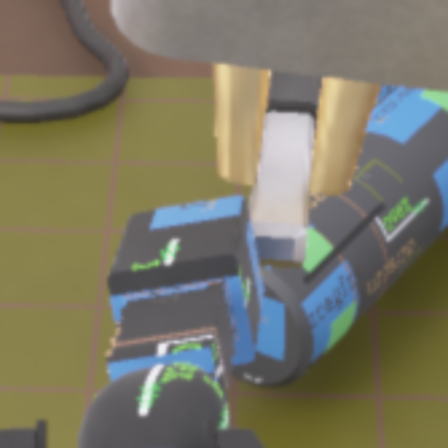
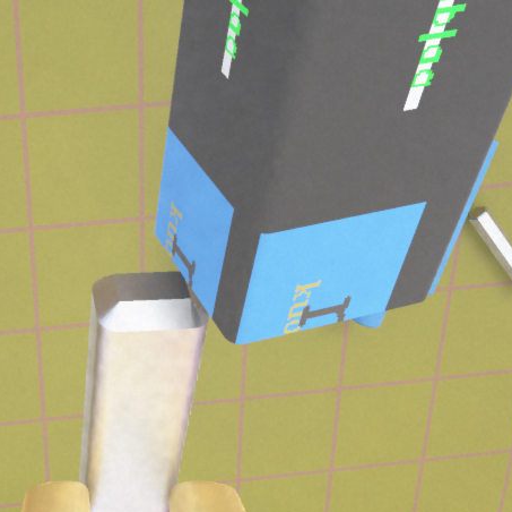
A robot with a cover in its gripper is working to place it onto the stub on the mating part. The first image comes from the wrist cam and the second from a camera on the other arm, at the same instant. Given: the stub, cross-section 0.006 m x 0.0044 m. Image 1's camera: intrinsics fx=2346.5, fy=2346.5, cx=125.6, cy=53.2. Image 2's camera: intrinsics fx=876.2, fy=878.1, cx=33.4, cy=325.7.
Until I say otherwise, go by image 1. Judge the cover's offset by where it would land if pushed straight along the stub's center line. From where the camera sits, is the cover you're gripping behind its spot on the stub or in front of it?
Behind
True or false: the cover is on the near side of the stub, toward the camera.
False
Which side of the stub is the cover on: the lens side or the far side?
the far side
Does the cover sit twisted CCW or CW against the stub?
It sits twisted 13.6° CCW.
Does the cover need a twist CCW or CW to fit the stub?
It needs a 13.6° twist CW.
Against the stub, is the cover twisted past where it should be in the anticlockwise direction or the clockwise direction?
anticlockwise
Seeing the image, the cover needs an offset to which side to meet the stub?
The right
